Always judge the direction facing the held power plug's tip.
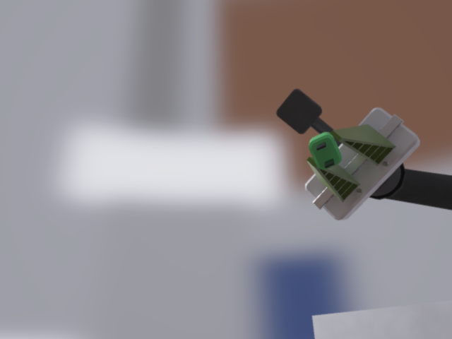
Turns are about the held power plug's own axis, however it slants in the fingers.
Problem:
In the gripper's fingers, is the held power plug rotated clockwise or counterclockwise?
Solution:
clockwise
